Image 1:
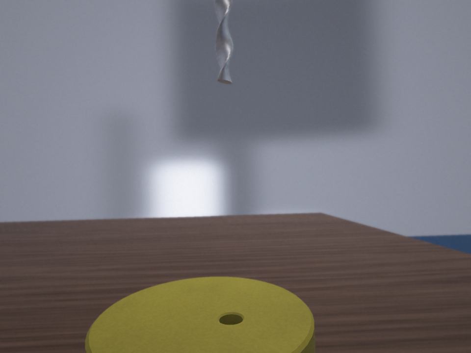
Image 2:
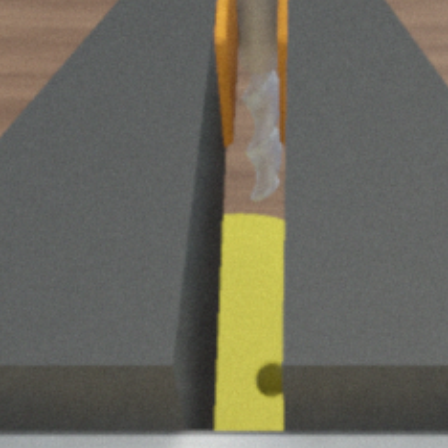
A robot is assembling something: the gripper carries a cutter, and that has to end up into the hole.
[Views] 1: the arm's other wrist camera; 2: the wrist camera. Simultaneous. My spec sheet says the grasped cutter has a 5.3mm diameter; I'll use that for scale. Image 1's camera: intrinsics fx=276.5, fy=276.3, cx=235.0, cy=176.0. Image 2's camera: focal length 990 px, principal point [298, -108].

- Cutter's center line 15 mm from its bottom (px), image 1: [223, 29]
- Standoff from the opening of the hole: 64.0 mm
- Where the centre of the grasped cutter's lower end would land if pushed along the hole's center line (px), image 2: [272, 361]
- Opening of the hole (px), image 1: [230, 318]
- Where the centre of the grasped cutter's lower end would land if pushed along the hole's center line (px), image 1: [230, 312]
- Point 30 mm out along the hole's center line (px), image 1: [227, 203]
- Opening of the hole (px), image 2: [271, 379]
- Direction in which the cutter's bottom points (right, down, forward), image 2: [-0.01, 0.72, 0.69]
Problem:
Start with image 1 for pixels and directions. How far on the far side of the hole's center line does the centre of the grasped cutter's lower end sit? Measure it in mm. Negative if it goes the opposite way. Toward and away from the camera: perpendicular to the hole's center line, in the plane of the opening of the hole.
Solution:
+3.3
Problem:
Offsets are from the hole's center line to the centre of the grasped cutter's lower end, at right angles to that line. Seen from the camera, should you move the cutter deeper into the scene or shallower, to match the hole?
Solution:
Shallower
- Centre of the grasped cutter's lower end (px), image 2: [264, 189]
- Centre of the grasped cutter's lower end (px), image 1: [224, 81]
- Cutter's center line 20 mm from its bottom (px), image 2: [262, 113]
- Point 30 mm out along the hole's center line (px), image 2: [268, 310]
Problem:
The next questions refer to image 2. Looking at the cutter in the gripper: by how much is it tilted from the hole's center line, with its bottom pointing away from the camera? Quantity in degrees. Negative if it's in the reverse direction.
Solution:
0
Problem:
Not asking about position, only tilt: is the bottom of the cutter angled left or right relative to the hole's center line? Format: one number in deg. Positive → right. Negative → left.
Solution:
0
